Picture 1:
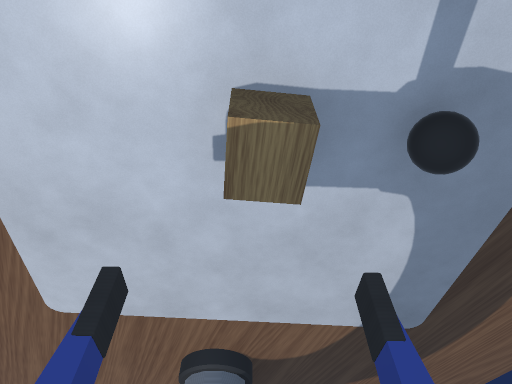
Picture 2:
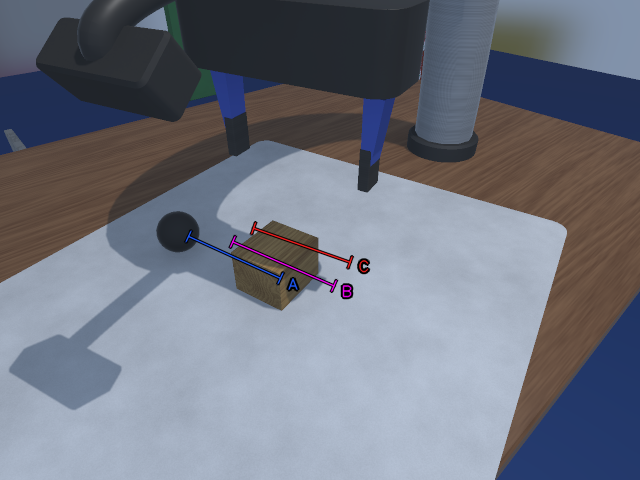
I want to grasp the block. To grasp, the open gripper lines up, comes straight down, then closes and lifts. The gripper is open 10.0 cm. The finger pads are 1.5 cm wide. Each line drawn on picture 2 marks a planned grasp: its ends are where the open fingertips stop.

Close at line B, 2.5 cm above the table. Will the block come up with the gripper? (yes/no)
yes
